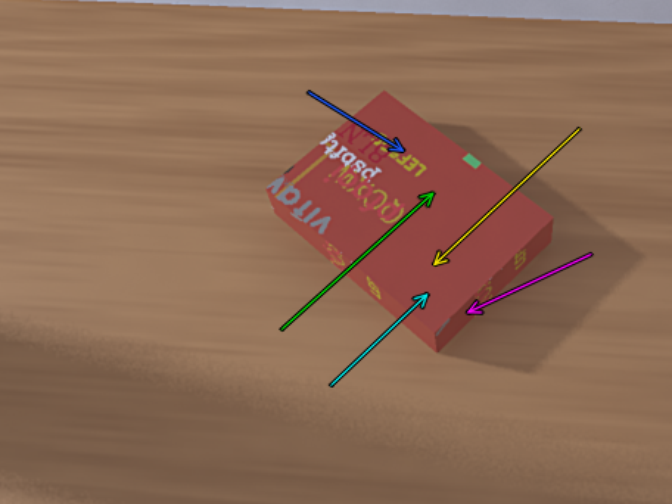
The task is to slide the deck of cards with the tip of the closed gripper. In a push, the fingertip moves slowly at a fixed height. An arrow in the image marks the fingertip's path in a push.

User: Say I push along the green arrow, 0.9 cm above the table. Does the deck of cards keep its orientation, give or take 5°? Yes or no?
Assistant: Yes
